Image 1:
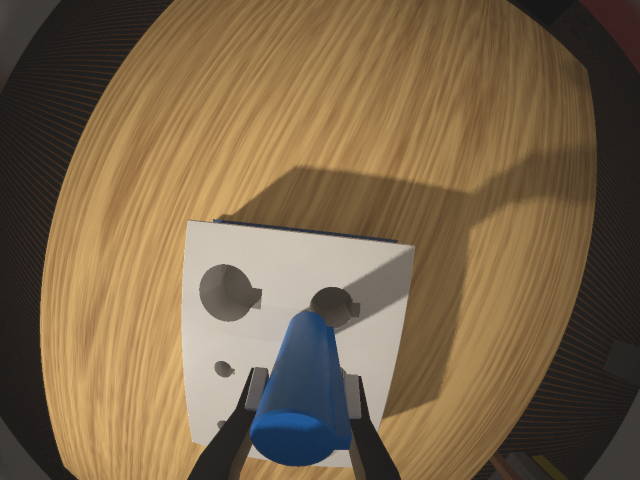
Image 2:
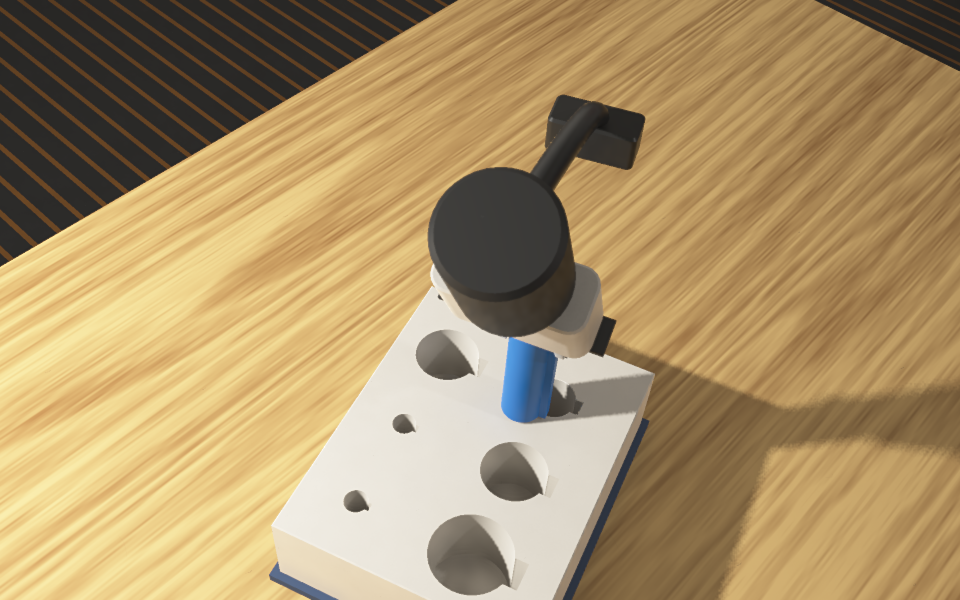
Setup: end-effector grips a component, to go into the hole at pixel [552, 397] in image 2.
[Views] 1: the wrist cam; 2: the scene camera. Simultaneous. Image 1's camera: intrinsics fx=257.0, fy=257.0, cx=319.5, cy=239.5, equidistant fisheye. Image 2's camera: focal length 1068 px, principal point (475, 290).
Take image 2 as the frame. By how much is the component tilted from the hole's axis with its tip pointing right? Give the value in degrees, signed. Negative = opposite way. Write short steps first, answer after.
Tip at (521, 406)
50 mm back along its center line: (528, 359)
If it were straight, that would be at (528, 359)
The difference has a component of 0.0 px left
At about 1.65 px/mm, that's 0.0 / 1.65 = 0.0 mm
Its back end leans asin(0.0 / 50) = 0° that way
Answer: 0
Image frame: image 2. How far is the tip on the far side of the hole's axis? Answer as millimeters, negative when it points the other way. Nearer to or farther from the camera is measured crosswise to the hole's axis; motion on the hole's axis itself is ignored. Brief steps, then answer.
Image 2: tip at (521, 406), hole at (552, 397)
Image 1: tip at (307, 329), hole at (332, 308)
Let g be the gap along the axis, d the offset away from image 2's camera, and s the offset to the right in image 2
s ≈ -18.9 mm
In image 2 it looks -9.3 mm out along the axis: 0.58 g + 0.81 d + 0.02 s = -9.3
In image 1 it looks 11.1 mm out along the axis: 0.25 g - 0.97 d + 0.04 s = 11.1
Solving: g = 1.2 mm, d = -11.9 mm
Answer: -11.9
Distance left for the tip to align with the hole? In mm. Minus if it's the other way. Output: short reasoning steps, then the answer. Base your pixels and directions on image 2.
Tip at (521, 406), hole at (552, 397)
Gap along the axis ≈ 1.4 mm
Pushed straight in, it lands at (521, 407)
Its miss has a component of 29.4 px left
Scale that way ≈ 1.55 px/mm
Offset = 29.4 / 1.55 = 19.0 mm
Answer: -19.0
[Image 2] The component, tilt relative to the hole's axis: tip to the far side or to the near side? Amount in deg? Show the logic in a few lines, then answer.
If it were straight, the component would be seen about 35° from end-on
It's seen about 35° from end-on
Its back end leans 35 - 35 = 0°
Answer: 0 degrees
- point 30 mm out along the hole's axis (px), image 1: (334, 321)
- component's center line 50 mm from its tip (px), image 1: (303, 360)
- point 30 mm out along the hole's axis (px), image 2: (557, 369)
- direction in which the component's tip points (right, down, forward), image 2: [-0.05, 0.65, 0.76]
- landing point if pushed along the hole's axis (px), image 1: (307, 328)
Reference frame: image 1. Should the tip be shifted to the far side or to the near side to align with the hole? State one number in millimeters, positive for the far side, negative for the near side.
-14.6
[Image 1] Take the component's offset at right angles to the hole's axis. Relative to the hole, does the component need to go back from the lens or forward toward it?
Forward toward the lens, 14.6 mm.
